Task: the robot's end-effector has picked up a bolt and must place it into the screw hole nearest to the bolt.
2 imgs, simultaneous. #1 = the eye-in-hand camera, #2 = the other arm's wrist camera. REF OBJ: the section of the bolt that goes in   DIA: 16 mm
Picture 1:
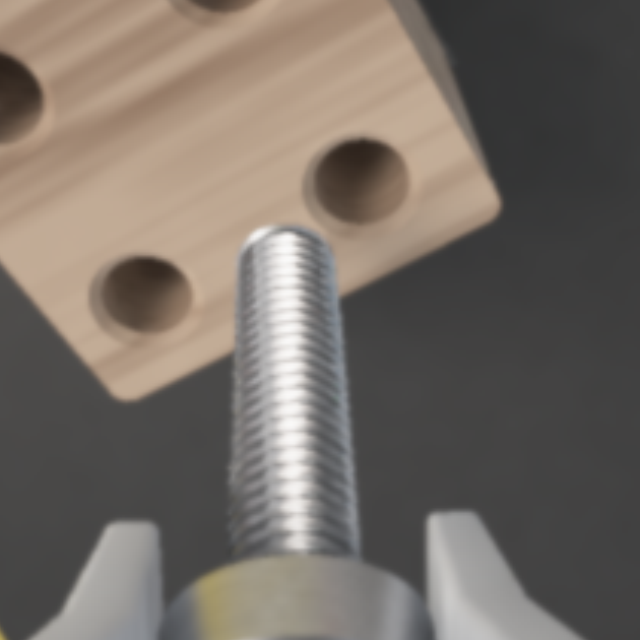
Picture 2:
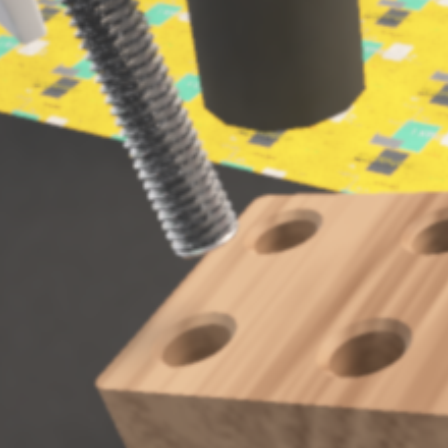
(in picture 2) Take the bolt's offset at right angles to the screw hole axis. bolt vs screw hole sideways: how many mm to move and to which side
11.4 mm, left
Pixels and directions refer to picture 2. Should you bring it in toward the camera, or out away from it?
In toward the camera
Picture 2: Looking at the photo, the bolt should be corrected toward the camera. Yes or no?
Yes
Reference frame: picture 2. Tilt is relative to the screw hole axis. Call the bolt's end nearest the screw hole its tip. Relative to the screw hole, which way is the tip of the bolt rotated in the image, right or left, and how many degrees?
Right, 3 degrees
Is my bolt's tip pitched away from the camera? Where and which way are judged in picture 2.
No.
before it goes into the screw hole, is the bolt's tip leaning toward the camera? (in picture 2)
yes
